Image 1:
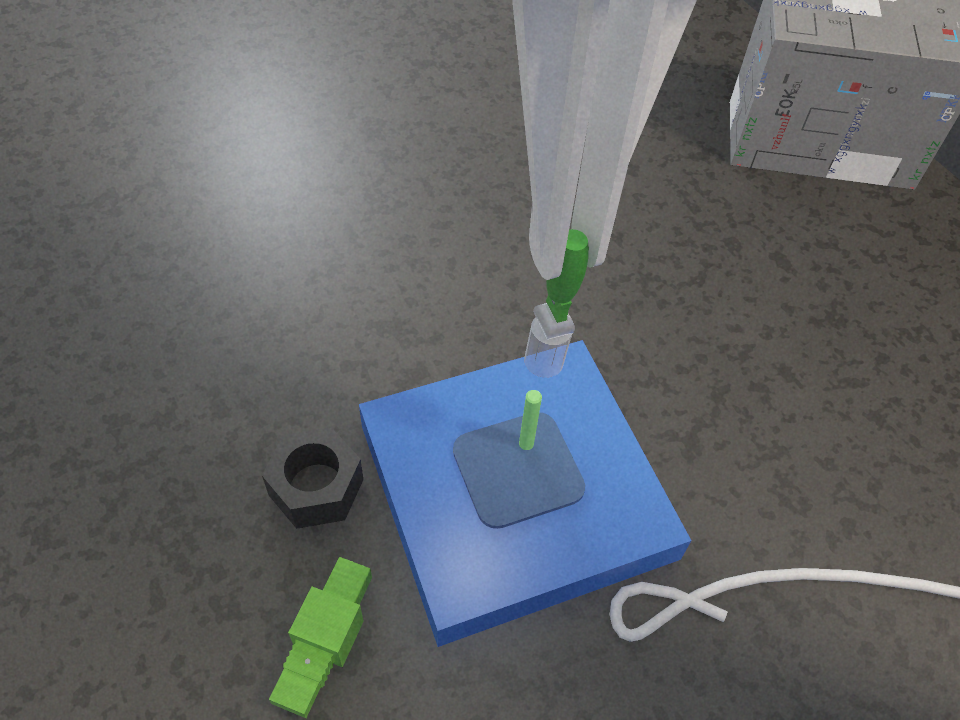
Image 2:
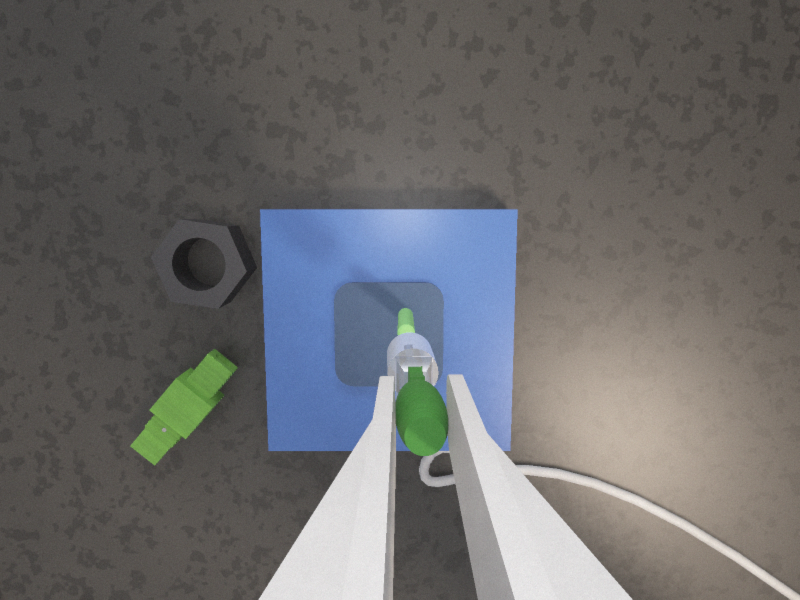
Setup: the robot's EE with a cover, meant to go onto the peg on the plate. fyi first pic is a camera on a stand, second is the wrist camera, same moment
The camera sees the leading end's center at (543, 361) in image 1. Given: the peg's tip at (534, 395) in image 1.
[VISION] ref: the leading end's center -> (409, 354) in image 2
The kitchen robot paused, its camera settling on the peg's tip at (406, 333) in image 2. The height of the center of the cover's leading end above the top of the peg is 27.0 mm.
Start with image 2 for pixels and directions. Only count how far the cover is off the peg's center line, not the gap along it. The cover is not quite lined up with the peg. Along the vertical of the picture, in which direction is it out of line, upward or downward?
Downward

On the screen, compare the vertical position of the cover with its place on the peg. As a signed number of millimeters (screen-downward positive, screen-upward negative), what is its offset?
+1.8 mm

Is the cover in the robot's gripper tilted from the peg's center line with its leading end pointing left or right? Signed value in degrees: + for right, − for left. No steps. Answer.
-2

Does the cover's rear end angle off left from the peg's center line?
no

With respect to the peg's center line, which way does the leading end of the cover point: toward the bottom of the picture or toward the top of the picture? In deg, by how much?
1 degree up

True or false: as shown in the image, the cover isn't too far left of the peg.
True

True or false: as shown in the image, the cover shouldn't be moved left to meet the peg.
False
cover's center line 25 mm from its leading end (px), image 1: (553, 323)
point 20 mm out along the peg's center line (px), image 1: (538, 368)
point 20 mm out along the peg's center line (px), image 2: (406, 344)
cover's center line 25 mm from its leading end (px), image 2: (413, 376)
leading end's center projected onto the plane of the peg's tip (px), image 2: (408, 337)
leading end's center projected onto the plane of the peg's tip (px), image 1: (537, 398)

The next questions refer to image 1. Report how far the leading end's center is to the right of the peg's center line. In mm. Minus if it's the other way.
1.7

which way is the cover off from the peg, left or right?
right

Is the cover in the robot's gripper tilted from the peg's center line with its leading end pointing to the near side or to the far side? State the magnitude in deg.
0 degrees
